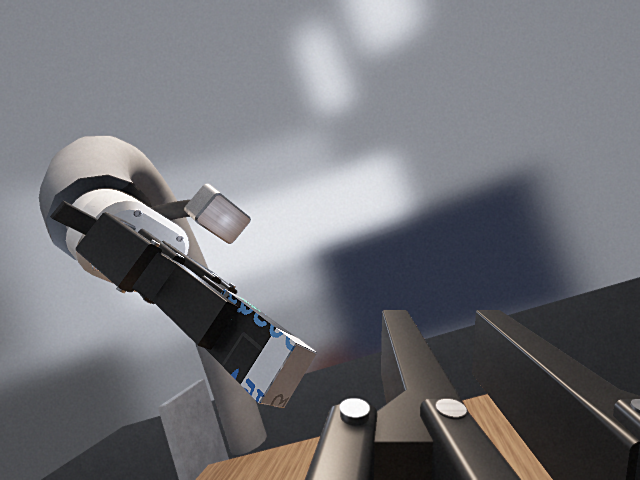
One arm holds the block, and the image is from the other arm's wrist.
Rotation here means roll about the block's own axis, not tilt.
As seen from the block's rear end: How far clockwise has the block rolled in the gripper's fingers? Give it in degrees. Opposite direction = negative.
0
